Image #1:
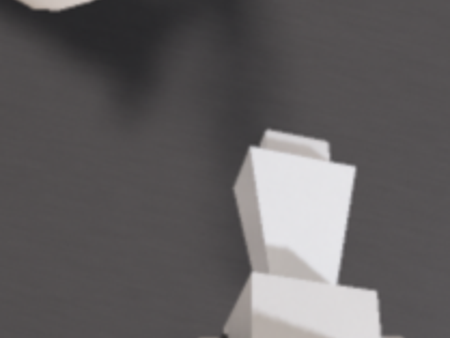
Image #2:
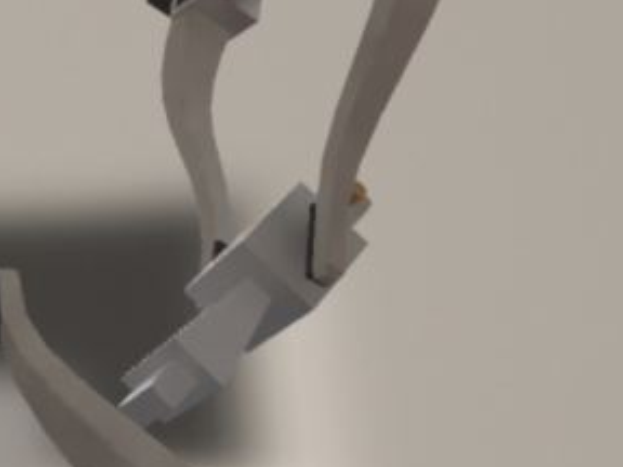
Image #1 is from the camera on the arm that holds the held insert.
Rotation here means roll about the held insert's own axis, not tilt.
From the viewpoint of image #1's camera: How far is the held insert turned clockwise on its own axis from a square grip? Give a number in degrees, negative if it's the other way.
16.6
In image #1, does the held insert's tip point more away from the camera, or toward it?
Away
